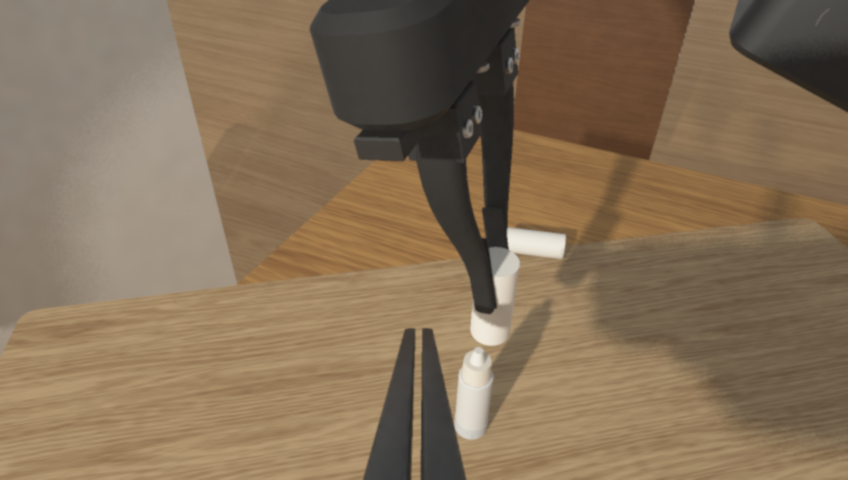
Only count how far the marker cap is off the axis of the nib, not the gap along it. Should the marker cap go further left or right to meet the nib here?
left
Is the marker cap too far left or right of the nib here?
right
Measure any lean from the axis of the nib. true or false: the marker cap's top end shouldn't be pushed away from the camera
false
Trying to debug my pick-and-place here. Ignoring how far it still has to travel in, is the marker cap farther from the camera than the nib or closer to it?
Farther
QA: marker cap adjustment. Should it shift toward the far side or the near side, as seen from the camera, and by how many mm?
Near side, 2.1 mm
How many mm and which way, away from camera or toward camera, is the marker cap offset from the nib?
2.1 mm away from the camera.
